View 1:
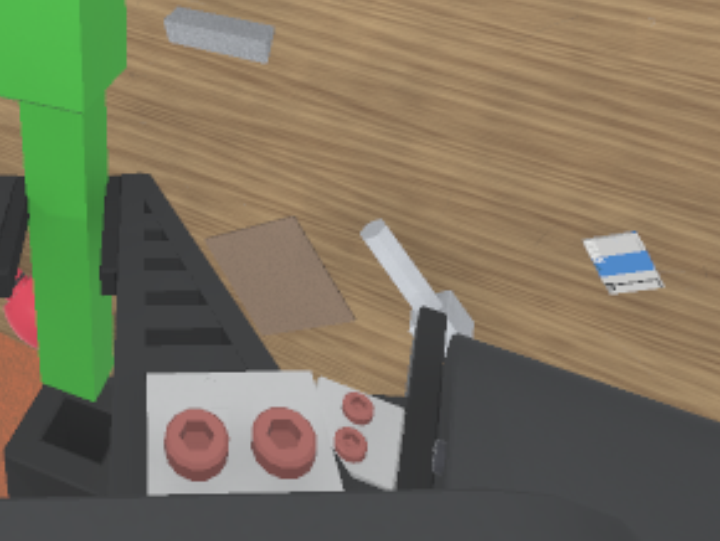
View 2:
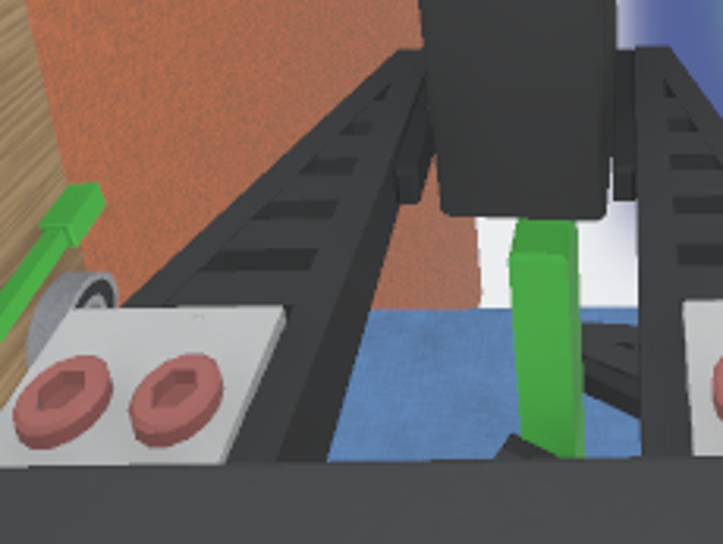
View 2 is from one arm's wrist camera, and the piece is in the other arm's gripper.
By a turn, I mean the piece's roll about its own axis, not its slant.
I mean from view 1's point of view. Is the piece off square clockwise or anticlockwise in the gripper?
Clockwise
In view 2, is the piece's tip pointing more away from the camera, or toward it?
Toward
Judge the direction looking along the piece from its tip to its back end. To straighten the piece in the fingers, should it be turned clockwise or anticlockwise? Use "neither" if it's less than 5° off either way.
Clockwise
